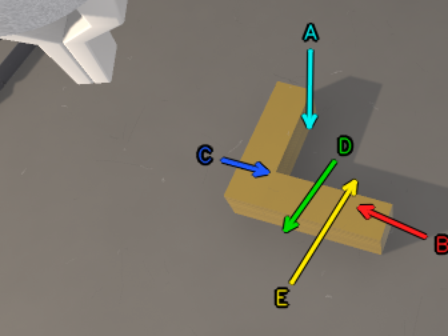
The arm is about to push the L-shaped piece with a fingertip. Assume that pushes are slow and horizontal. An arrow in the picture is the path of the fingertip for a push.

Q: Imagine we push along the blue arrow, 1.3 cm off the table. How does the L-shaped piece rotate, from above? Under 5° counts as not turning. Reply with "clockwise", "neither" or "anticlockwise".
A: neither
